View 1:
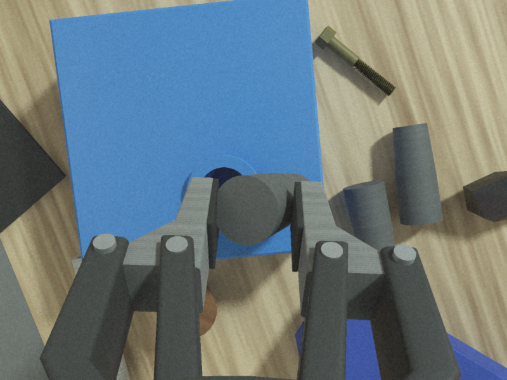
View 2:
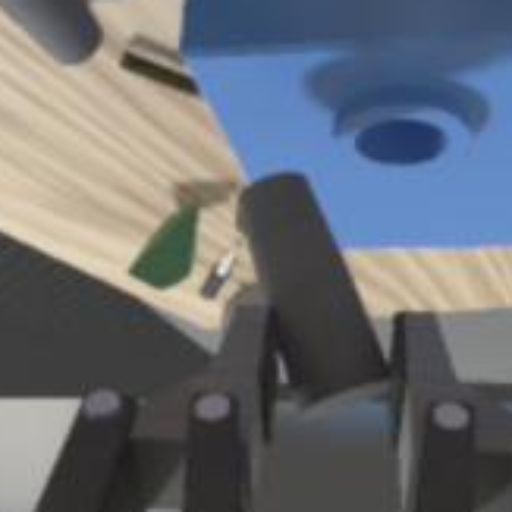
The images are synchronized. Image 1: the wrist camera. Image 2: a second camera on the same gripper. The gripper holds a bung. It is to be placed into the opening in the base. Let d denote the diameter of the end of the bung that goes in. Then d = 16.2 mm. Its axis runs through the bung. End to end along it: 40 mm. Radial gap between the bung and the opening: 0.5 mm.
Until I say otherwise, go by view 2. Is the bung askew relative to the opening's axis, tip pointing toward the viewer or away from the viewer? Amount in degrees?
1 deg away
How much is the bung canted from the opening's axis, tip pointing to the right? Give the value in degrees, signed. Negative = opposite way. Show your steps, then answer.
Tip at (272,192)
30 mm back along its center line: (327,344)
If it were straight, that would be at (263,354)
The difference has a component of 64.1 px to the right
At about 5.87 px/mm, that's 64.1 / 5.87 = 10.9 mm
Its rear end leans asin(10.9 / 30) = 21° that way, so its tip points to the left
Answer: -21
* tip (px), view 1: (294,194)
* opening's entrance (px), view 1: (224,192)
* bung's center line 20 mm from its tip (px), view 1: (273,201)
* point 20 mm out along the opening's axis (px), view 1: (219,198)
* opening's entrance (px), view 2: (401,143)
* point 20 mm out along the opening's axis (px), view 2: (400,246)
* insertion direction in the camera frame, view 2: [0.03, -0.97, 0.25]
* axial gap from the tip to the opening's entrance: 10.0 mm
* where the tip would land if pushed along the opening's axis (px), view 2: (275,142)
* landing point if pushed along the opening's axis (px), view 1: (292,192)
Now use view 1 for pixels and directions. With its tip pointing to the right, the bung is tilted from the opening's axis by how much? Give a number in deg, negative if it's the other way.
21
